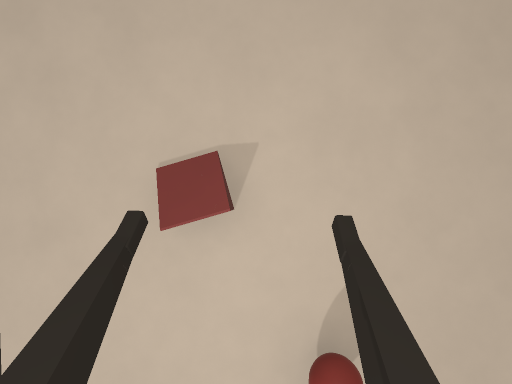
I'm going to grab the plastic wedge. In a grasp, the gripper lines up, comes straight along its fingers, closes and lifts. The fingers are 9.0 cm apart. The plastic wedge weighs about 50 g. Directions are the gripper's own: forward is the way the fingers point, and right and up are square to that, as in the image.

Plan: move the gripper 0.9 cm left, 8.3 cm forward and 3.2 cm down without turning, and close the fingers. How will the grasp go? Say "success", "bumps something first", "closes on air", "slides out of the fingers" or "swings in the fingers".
closes on air
